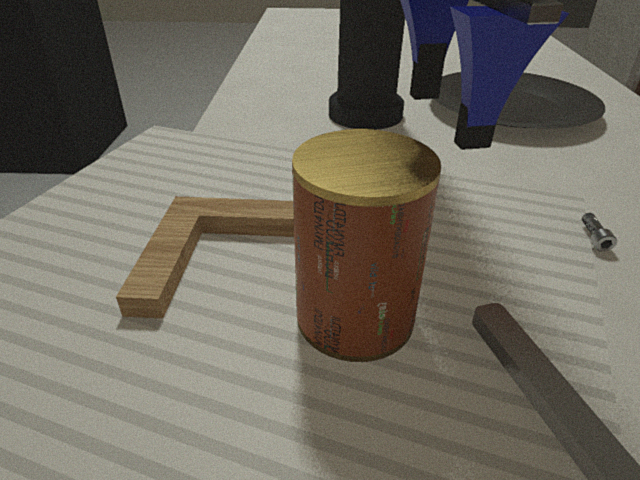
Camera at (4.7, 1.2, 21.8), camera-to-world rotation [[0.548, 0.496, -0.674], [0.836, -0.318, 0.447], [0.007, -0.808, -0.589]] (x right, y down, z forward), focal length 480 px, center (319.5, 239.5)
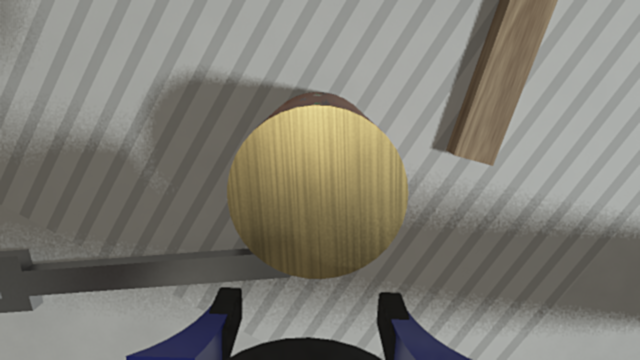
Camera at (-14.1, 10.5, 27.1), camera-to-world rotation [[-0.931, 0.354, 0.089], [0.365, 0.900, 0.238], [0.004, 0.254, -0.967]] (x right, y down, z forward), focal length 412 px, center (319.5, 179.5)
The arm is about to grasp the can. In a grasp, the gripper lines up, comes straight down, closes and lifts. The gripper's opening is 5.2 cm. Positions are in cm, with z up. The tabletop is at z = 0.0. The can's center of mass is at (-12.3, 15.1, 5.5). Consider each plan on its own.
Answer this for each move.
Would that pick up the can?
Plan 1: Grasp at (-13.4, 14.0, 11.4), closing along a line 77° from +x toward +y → No.
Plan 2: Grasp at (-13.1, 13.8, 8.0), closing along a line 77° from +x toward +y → No.
